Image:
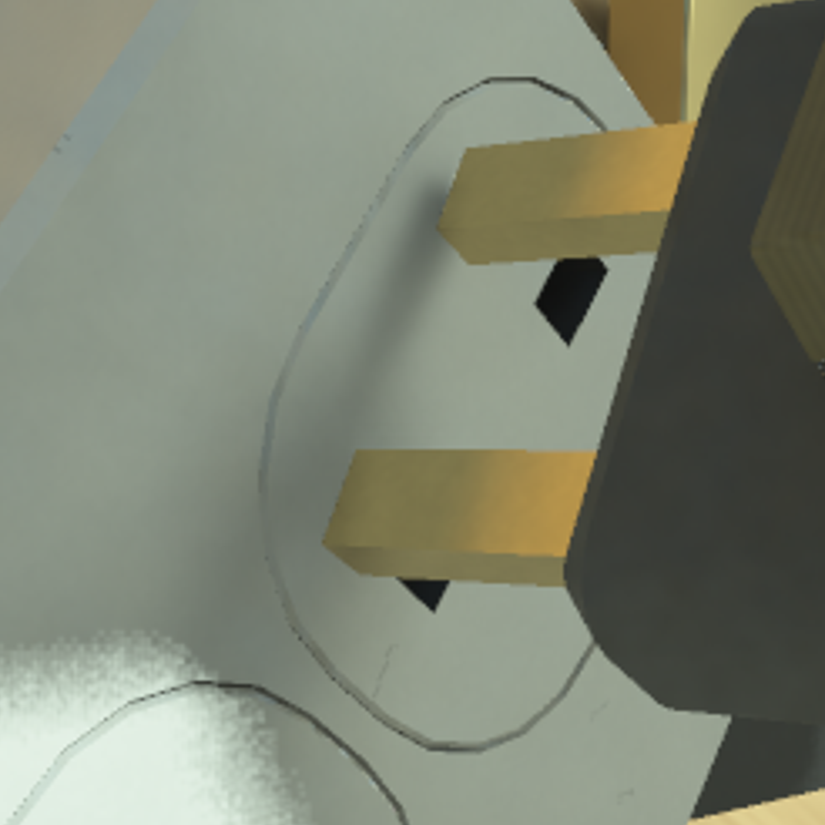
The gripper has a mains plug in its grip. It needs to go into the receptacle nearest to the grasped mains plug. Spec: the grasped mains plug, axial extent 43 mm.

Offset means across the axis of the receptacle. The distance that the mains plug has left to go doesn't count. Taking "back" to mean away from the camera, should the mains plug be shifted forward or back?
back
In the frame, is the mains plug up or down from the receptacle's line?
It's up from the line in the frame.
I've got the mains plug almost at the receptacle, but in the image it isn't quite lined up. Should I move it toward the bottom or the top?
bottom
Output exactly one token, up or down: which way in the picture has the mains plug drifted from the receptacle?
up
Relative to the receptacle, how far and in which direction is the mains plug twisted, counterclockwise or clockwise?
It's twisted 7° counterclockwise.
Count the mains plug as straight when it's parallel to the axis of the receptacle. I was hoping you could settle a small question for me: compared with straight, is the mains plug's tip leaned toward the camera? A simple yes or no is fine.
Yes
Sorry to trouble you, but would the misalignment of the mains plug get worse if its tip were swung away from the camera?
No
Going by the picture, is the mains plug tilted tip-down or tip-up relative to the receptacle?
tip-down
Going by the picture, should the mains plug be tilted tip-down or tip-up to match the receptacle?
tip-up
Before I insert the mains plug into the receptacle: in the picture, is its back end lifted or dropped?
Lifted
